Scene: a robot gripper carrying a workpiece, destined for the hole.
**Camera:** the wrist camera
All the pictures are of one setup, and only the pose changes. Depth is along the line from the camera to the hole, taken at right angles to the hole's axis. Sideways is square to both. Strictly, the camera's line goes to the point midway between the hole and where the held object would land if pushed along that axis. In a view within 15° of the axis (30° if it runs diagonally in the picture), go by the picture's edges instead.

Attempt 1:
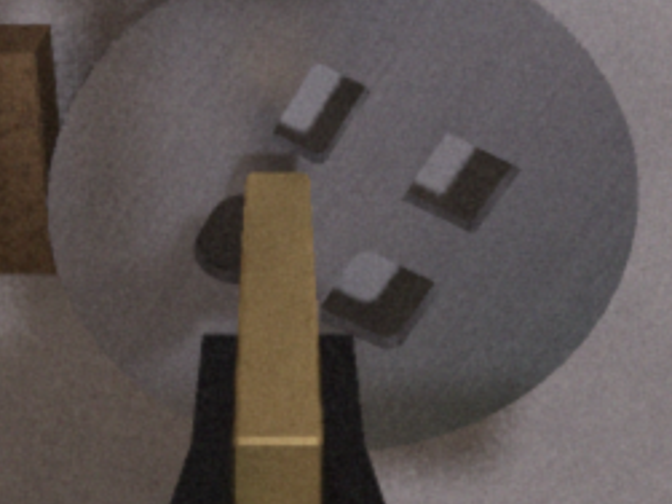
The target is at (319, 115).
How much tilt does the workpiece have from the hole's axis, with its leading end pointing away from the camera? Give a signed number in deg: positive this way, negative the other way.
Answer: 0
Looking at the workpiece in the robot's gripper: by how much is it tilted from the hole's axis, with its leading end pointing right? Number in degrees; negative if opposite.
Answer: 0
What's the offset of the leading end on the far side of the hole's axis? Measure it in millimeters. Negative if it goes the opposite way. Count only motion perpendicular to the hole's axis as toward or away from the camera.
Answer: 10.7
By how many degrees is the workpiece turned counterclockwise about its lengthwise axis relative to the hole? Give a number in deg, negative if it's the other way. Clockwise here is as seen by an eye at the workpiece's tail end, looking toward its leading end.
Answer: 29
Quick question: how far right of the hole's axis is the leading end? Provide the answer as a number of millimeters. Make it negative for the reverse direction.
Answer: -7.2
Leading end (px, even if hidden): (277, 215)

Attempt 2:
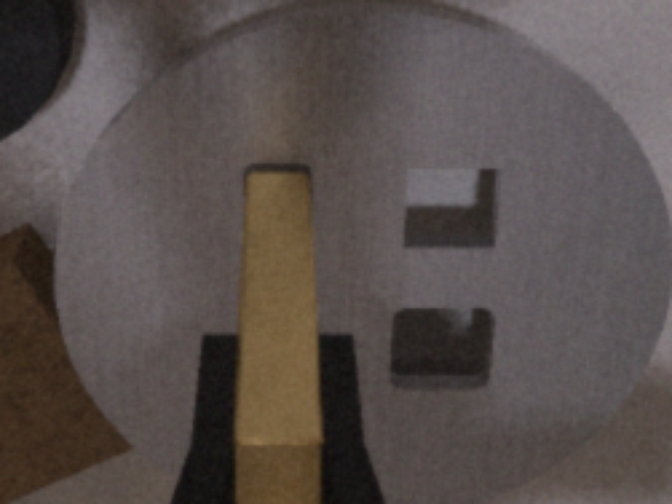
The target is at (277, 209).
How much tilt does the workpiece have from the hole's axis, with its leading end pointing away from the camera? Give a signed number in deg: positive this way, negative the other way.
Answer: 0
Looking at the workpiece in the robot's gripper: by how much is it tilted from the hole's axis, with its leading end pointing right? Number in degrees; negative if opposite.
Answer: 0
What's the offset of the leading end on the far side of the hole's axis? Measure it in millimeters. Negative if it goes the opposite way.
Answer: 0.0
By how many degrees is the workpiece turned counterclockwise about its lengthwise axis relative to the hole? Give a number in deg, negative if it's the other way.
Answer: 0
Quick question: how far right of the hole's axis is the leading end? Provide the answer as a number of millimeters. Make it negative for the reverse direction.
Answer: 0.0
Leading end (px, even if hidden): (277, 215)

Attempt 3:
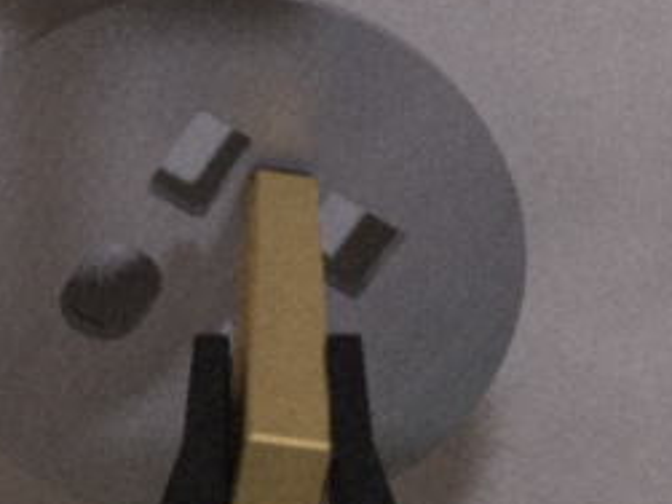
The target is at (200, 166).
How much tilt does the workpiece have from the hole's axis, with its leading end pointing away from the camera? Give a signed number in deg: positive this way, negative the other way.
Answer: -3
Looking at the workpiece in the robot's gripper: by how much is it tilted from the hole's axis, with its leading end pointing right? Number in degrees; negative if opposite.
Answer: 2
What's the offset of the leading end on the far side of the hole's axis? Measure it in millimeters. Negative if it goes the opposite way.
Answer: 7.0
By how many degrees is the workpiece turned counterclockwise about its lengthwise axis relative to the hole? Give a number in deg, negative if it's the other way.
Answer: 24
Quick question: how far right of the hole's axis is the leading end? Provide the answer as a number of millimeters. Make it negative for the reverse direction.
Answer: 12.1
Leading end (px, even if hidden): (277, 215)

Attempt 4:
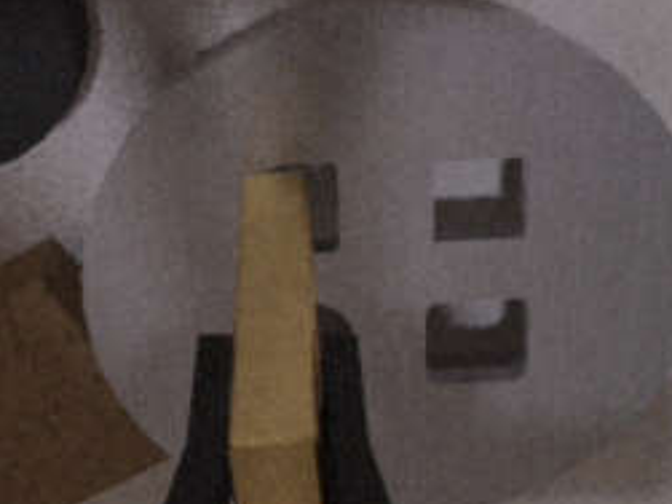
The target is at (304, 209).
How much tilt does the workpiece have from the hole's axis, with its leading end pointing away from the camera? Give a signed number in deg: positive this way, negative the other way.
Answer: 0
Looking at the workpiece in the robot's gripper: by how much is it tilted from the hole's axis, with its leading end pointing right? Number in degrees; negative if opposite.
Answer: 1
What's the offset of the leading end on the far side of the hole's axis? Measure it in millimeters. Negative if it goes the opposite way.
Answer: 0.6
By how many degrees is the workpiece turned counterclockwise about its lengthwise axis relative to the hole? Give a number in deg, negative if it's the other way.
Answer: 3
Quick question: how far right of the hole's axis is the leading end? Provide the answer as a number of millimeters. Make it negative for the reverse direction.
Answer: -4.2
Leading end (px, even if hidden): (277, 215)

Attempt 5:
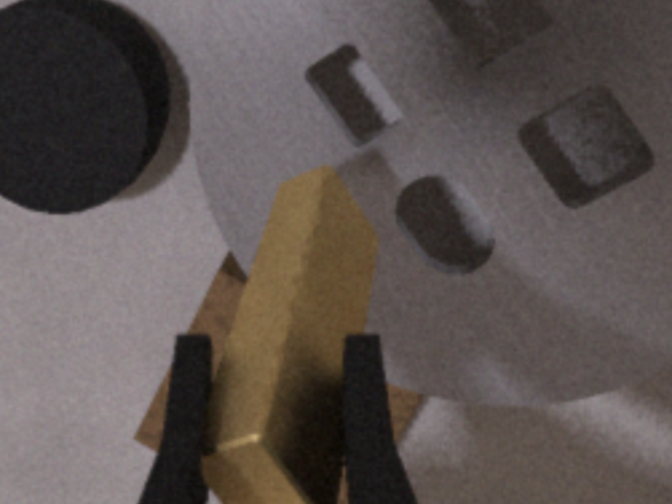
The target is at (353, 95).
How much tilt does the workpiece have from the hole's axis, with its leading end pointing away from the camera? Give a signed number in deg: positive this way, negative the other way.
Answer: -9
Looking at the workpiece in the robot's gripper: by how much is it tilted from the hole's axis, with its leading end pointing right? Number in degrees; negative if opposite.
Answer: -5
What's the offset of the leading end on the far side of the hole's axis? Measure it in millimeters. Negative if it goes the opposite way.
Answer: 11.9
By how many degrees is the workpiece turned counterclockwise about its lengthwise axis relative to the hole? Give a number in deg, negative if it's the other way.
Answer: -6
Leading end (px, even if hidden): (329, 211)

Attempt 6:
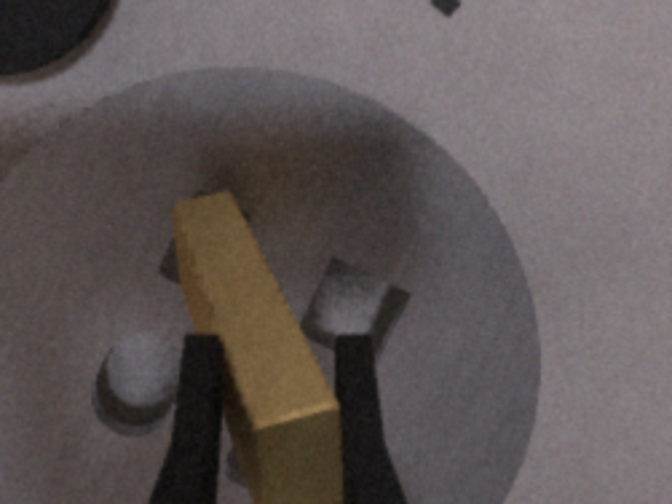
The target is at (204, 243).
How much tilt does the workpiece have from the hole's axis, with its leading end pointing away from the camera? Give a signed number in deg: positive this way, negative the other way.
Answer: -2
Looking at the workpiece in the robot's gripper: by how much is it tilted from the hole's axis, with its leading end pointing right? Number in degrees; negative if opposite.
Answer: -20
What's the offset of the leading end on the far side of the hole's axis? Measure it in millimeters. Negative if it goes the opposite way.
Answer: -4.6
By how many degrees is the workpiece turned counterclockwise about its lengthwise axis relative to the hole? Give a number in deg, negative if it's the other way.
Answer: 31
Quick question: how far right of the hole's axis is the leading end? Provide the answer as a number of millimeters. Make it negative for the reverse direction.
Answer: 0.2
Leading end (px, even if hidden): (206, 241)

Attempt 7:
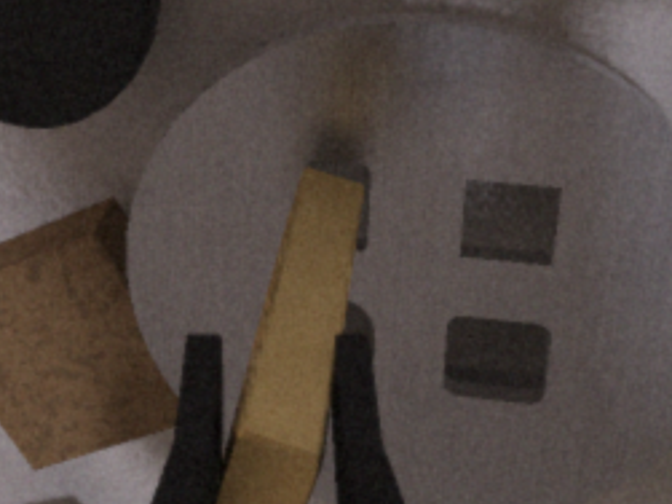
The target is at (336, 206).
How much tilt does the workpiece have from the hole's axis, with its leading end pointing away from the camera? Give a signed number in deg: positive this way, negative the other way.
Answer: 0
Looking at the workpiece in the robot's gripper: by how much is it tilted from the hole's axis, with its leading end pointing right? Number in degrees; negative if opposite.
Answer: 0
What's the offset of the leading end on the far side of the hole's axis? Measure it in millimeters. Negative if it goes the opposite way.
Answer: -2.5
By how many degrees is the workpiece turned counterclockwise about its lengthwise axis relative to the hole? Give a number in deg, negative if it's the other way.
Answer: -14
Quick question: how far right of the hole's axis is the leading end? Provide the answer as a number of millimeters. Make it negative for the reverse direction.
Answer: -2.1
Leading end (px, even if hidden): (321, 215)

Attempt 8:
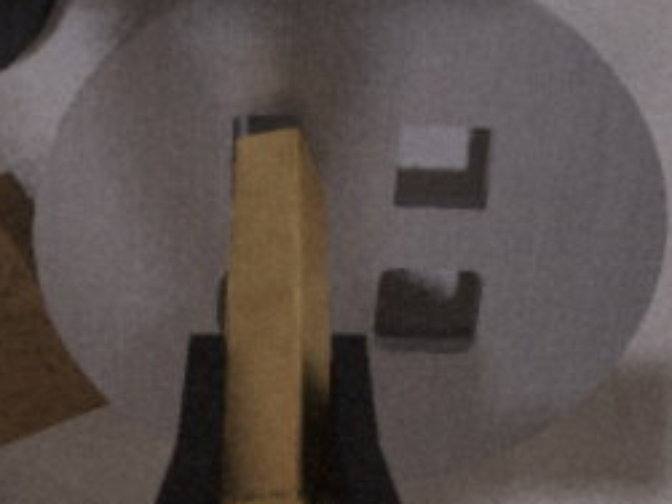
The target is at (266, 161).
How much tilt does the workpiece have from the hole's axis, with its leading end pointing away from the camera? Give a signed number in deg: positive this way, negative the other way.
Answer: -17
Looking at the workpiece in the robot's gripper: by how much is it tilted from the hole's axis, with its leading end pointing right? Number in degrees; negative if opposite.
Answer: 0
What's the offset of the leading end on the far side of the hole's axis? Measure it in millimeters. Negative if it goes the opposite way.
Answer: -1.0
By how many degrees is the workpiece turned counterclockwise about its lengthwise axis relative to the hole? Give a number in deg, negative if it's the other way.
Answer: 19
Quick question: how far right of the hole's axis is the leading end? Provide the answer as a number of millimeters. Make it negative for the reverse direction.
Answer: 2.3
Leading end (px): (281, 165)
